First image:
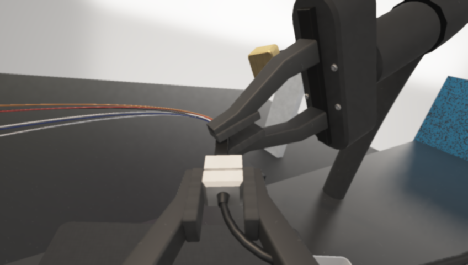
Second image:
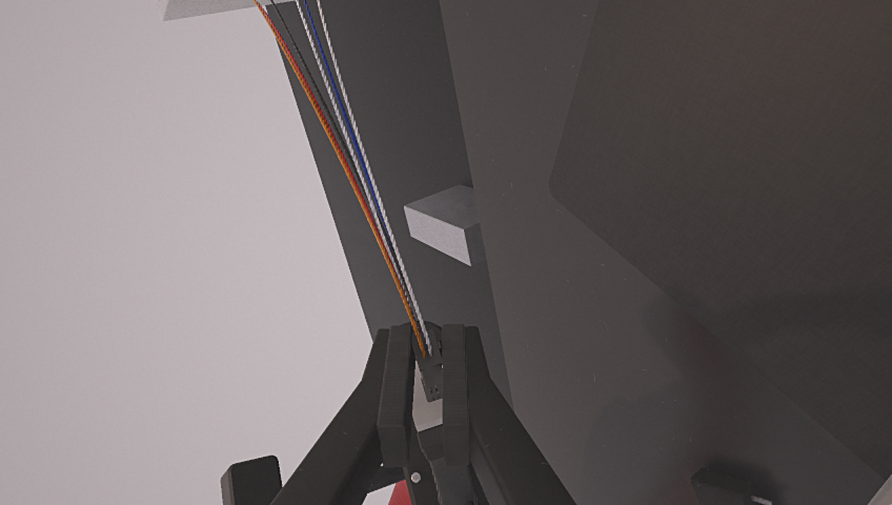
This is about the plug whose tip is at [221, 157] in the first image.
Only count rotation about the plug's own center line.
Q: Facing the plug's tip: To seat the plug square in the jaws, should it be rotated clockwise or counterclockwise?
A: Counterclockwise
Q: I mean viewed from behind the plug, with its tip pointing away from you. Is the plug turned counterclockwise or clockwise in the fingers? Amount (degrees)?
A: 16 degrees counterclockwise
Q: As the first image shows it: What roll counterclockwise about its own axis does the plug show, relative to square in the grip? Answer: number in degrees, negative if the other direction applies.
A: -16
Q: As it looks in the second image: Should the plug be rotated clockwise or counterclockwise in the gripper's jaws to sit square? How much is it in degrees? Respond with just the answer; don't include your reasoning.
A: 16 degrees clockwise
